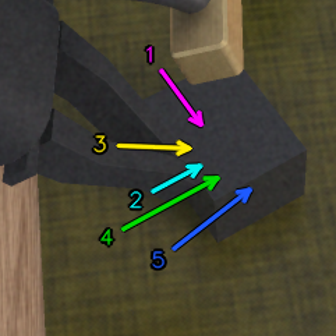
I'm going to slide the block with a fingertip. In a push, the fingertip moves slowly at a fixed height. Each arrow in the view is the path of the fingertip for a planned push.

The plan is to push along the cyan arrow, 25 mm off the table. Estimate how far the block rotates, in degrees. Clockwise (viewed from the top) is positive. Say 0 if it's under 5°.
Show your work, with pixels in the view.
The push goes from (153, 191) to (200, 166).
In the view, it goes mostly right.
The center of mass is at (225, 148).
The push's line passes through the center of mass.
Pushing right, through the center of mass, slides it with almost no turn.
Answer: 0
